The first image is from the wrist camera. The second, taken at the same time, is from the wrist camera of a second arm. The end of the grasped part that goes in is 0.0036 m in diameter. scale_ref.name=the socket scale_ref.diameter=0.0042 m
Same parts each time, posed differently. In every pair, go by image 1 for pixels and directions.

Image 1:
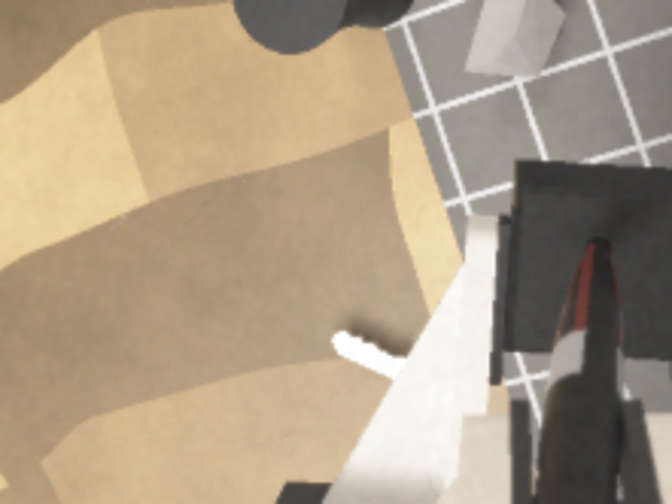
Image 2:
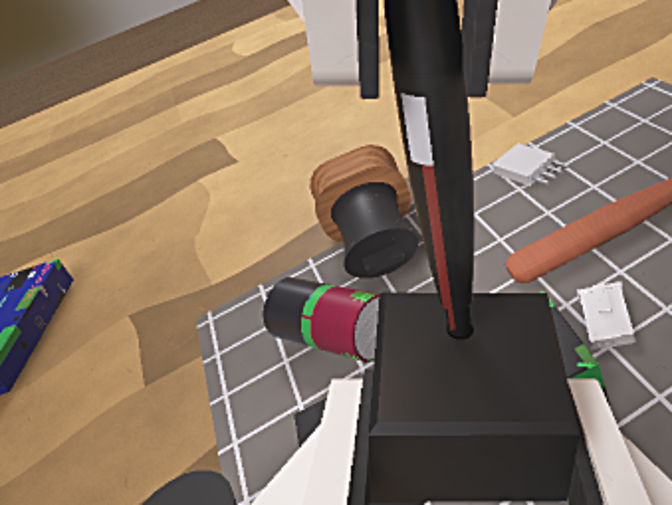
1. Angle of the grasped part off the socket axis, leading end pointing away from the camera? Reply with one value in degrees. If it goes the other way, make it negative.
-1

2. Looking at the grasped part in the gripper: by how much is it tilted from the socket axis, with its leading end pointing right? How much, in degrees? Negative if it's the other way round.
8

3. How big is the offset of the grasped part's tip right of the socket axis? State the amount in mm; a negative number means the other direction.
0

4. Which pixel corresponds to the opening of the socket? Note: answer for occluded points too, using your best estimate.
(598, 249)

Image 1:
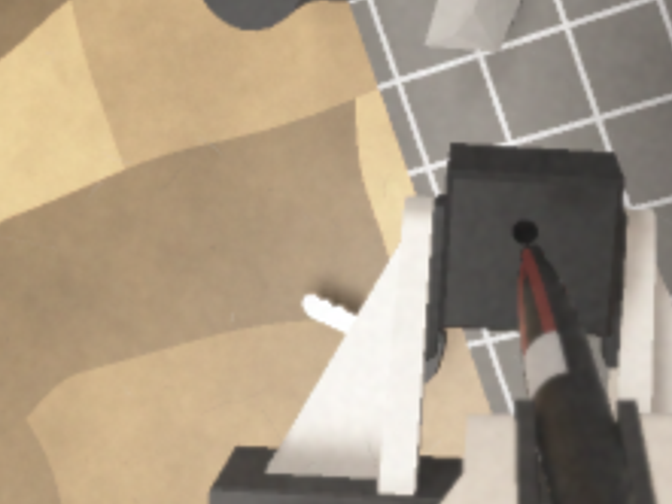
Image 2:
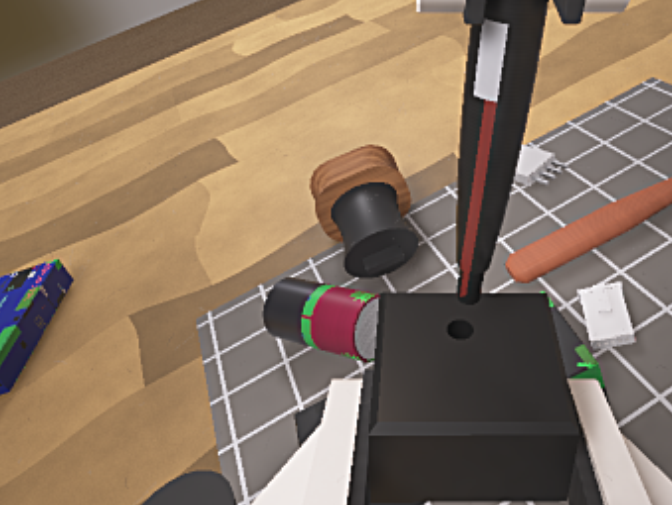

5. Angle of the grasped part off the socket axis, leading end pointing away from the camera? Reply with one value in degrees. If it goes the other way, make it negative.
0

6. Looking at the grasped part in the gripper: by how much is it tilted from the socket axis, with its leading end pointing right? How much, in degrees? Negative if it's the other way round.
-4

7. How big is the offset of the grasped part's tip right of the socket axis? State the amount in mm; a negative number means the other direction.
1

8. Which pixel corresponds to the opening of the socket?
(525, 231)

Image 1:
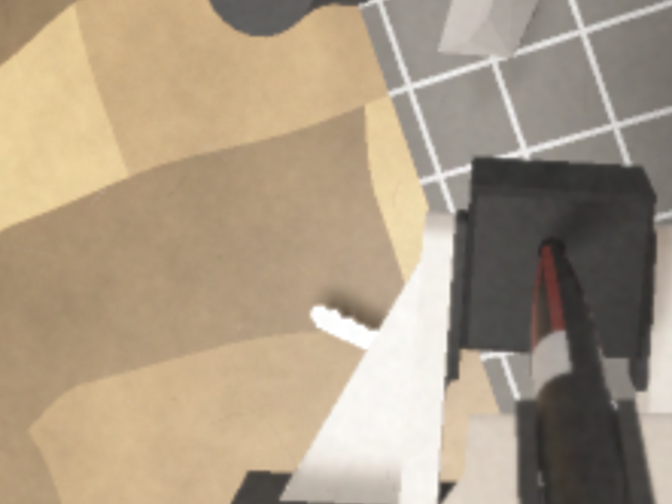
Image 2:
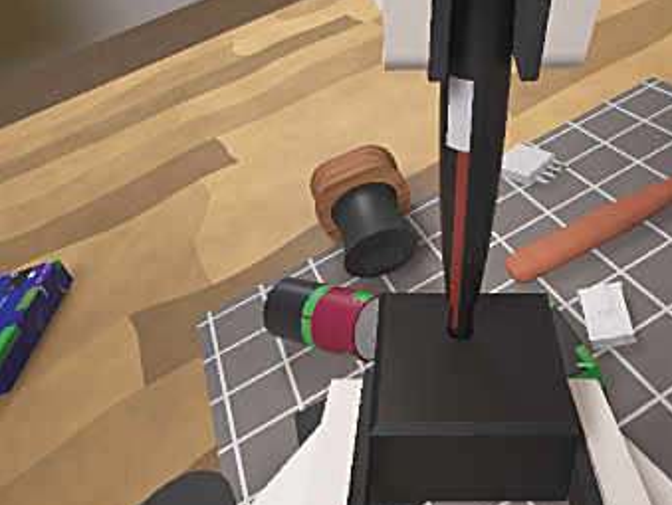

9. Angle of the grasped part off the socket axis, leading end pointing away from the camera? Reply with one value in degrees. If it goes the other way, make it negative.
0

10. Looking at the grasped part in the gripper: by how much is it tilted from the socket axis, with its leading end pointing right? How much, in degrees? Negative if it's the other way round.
0

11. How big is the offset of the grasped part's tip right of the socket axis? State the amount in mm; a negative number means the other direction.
0

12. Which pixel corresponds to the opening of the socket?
(552, 250)

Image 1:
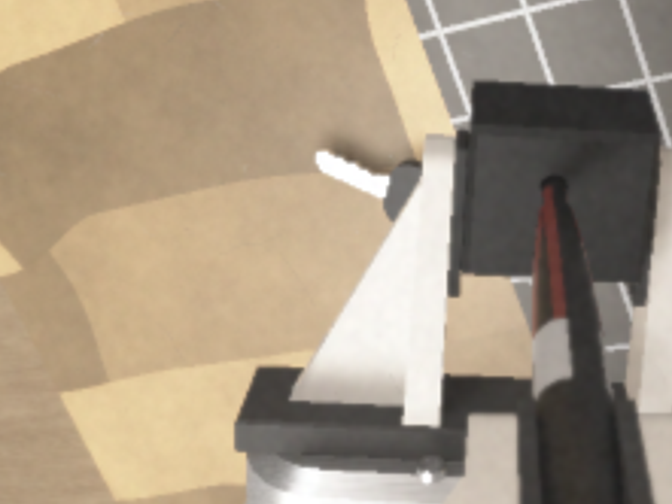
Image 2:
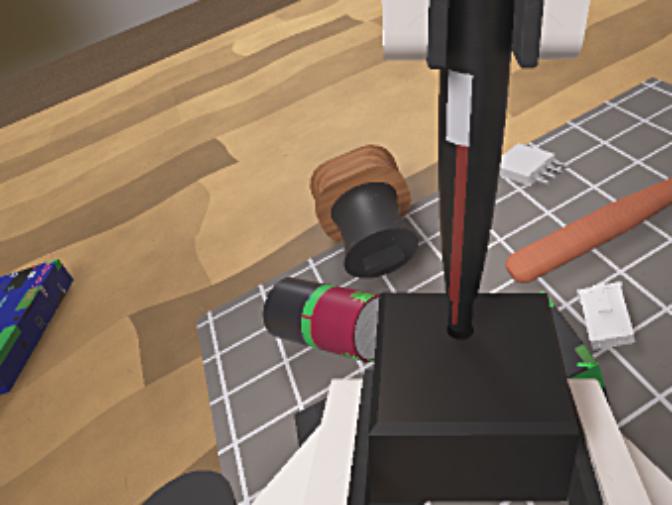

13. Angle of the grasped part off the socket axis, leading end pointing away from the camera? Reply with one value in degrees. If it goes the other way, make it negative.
0

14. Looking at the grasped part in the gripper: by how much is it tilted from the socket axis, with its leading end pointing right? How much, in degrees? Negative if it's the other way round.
0

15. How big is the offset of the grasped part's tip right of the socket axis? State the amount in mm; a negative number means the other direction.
0

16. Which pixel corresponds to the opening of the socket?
(553, 186)
